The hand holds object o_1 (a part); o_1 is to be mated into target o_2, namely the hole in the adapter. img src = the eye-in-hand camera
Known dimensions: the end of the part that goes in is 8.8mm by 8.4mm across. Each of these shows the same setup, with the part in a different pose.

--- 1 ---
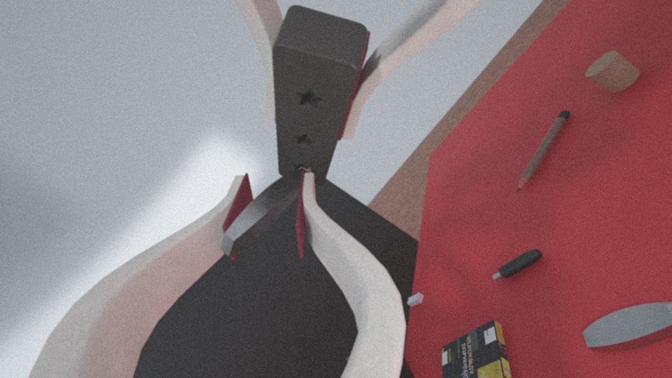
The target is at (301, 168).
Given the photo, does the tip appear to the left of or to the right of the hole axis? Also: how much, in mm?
3 mm right
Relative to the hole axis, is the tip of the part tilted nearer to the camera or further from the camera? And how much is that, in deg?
28° further
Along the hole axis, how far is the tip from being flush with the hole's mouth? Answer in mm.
2 mm

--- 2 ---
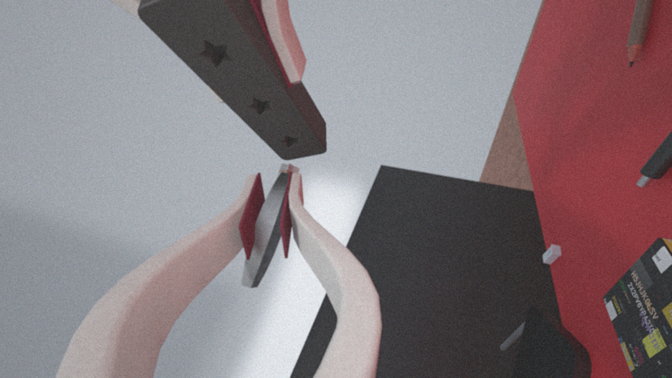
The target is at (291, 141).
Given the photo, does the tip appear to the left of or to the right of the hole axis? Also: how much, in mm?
0 mm
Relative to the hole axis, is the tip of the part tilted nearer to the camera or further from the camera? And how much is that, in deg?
10° nearer
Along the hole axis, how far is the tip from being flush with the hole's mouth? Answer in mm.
10 mm

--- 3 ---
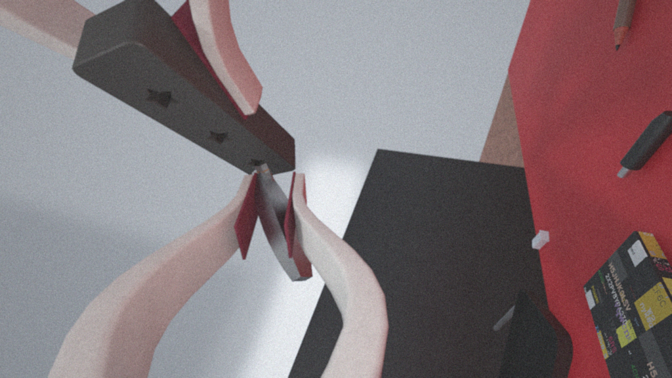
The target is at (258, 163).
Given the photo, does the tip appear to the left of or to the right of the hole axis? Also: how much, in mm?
1 mm right
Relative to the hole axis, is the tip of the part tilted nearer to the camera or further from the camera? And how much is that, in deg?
12° further
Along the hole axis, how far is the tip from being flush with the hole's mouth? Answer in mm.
2 mm

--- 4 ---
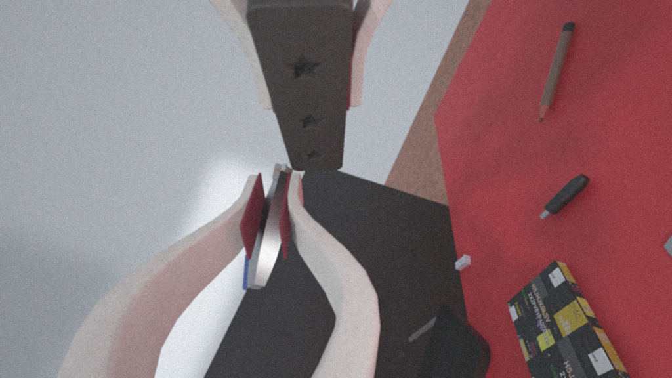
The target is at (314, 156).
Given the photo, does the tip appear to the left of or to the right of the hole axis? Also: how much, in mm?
14 mm left
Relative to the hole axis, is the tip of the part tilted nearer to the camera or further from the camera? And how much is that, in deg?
7° further
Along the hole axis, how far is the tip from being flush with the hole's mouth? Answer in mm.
1 mm

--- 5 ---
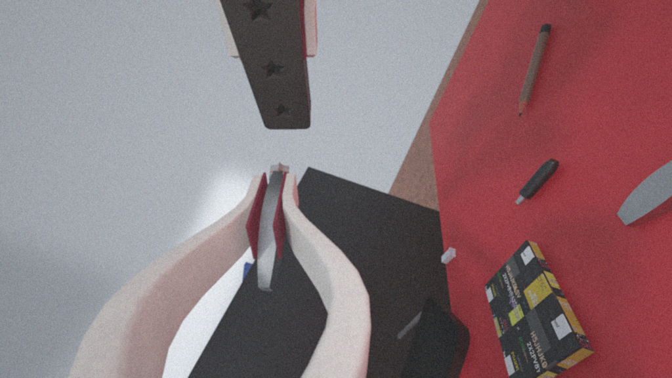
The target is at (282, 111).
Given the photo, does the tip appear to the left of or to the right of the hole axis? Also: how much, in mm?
1 mm right
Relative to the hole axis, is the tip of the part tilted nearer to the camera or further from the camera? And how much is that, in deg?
2° further
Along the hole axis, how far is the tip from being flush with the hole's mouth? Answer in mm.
29 mm

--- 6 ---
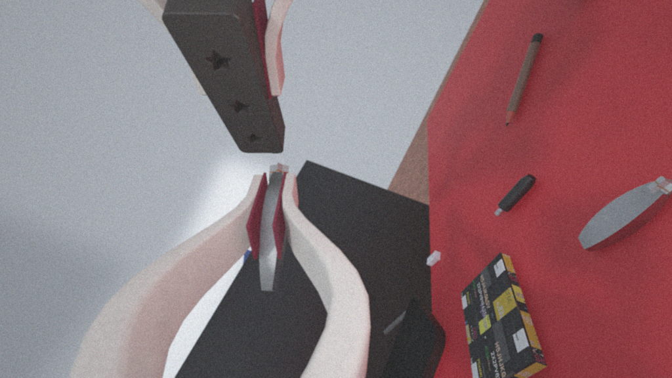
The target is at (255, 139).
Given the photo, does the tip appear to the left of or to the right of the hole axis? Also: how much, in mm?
13 mm right
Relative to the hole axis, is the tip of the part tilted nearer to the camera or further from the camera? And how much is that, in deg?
0°
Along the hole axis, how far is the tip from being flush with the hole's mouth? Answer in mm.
21 mm

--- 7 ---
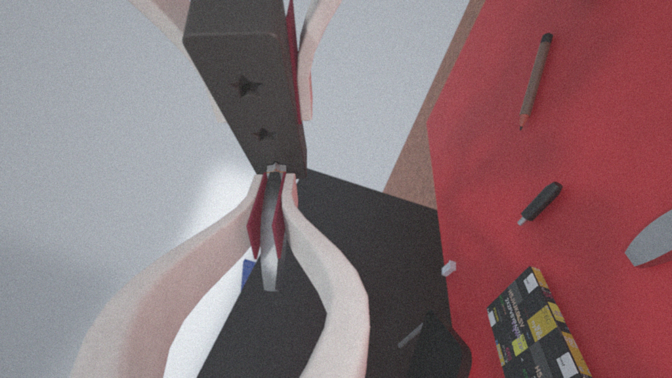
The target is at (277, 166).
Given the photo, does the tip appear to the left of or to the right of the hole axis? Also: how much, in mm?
0 mm
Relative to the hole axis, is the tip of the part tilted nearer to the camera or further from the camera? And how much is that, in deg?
0°
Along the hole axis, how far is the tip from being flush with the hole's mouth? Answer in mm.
0 mm

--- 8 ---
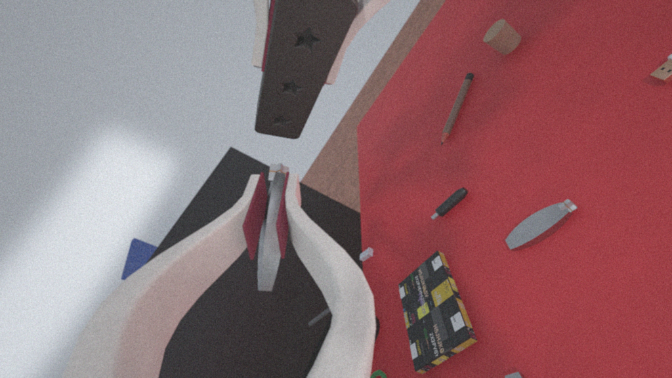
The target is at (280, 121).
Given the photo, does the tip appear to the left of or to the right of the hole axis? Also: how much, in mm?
1 mm right
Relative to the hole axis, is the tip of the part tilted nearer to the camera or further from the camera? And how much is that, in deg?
2° nearer
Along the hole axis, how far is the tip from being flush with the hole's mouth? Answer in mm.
27 mm
